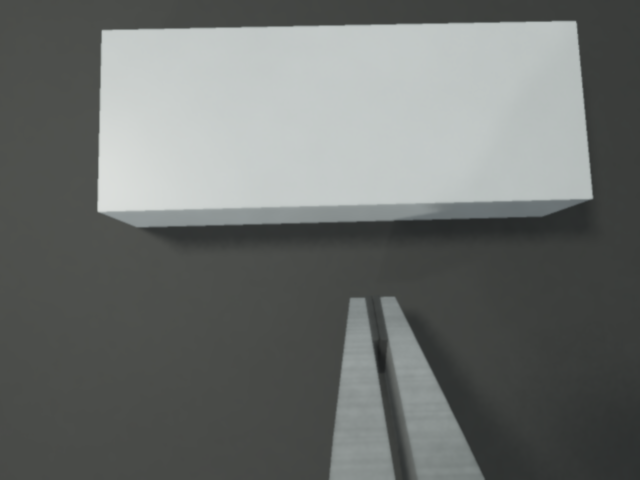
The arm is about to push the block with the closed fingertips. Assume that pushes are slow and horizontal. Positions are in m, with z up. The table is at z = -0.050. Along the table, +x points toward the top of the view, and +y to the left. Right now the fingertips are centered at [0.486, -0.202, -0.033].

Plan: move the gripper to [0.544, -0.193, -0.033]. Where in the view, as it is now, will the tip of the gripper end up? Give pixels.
[342, 133]

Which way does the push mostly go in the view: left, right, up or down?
up

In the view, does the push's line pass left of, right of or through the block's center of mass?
Through it

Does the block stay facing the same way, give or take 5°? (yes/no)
yes

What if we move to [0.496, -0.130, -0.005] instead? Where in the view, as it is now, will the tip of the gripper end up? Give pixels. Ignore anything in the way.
[107, 275]
